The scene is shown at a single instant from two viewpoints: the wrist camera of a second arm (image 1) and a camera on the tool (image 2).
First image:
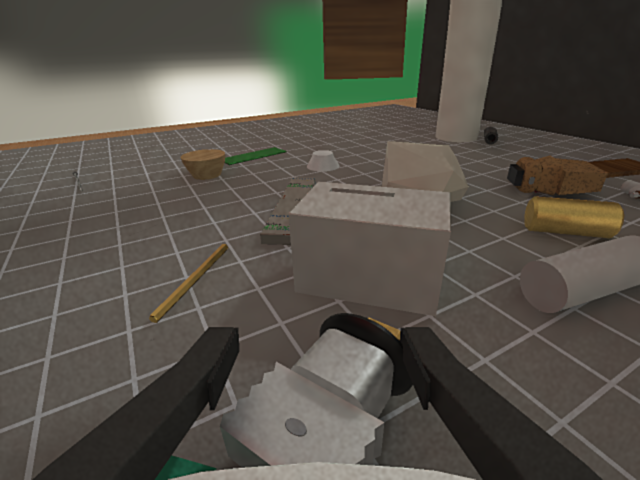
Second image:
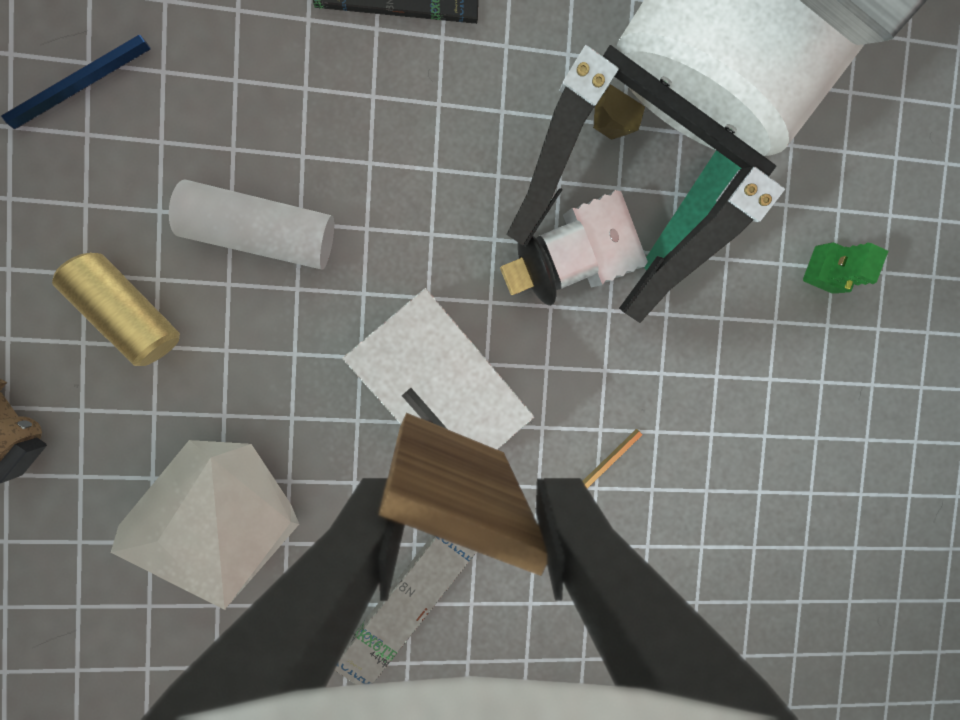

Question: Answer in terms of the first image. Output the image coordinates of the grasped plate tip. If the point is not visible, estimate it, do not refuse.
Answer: [363, 78]
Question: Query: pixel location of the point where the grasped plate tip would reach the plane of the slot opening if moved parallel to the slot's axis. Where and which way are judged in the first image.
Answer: [360, 196]
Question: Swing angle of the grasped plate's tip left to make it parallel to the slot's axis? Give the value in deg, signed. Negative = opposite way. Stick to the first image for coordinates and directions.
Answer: +1
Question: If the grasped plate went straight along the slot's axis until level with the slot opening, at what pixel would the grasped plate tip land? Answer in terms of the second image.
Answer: [443, 411]
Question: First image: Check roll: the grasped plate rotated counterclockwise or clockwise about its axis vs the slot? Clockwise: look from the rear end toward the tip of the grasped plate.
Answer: Counterclockwise
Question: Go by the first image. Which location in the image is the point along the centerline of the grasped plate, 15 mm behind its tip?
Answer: [364, 39]
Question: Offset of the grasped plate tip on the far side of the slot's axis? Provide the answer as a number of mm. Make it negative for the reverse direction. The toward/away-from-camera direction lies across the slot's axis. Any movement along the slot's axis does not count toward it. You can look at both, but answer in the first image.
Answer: -6.3
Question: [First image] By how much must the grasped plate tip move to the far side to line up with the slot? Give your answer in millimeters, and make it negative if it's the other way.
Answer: +6.3
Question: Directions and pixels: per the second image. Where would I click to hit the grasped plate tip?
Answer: [452, 439]
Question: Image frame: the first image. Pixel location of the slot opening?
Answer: [361, 192]
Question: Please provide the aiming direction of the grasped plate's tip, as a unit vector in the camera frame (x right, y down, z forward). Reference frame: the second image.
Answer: [-0.09, -0.12, 0.99]
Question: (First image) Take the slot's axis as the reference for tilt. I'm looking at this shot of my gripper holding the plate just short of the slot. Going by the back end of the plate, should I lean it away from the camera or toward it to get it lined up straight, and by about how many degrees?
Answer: Toward the camera, 4°
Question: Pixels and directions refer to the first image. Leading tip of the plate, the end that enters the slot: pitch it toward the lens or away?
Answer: Away
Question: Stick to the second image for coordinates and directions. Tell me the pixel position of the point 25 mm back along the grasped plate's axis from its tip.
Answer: [456, 463]
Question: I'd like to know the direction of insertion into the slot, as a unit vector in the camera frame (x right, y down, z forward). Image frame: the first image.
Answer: [0.02, 0.86, 0.50]
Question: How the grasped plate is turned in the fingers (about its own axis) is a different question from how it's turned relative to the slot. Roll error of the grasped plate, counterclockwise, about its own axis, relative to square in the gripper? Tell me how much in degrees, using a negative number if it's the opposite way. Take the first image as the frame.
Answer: -24
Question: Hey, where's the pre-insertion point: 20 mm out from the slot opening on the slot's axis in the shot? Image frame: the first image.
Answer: [362, 155]
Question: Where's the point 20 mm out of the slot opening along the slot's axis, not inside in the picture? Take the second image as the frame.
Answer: [434, 430]
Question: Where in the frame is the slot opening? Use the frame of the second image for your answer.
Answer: [432, 421]
